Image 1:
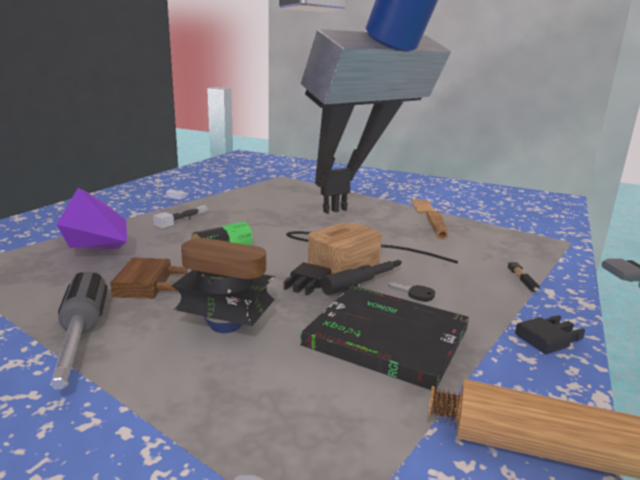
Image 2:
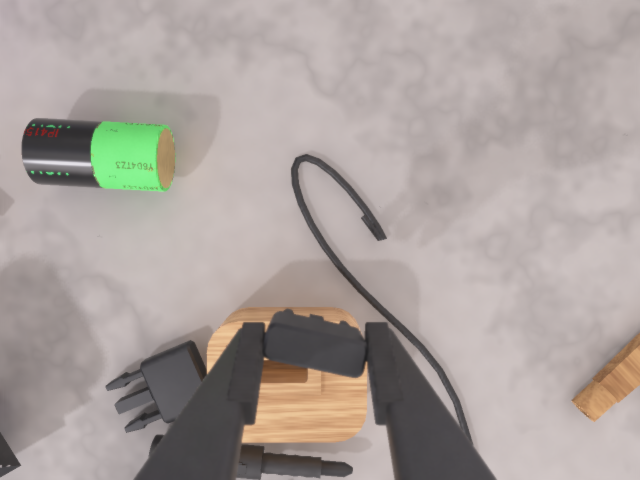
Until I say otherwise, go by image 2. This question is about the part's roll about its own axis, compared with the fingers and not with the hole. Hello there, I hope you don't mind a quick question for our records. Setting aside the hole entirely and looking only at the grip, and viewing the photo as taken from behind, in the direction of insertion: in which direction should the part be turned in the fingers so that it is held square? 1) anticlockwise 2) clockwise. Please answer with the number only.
1
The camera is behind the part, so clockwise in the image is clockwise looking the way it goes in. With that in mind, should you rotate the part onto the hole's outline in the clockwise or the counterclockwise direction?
Rotate it in the counterclockwise direction.
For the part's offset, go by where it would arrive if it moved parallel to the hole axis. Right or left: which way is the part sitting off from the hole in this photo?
right
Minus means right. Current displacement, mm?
-11.8 mm
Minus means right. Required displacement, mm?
11.8 mm
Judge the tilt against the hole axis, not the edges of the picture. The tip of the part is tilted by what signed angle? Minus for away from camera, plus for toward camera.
-3°
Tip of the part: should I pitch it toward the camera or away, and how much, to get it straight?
Toward, 3°
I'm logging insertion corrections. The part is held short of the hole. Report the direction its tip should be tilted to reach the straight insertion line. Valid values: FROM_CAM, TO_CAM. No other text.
TO_CAM
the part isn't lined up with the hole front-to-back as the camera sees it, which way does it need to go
back, away from the camera
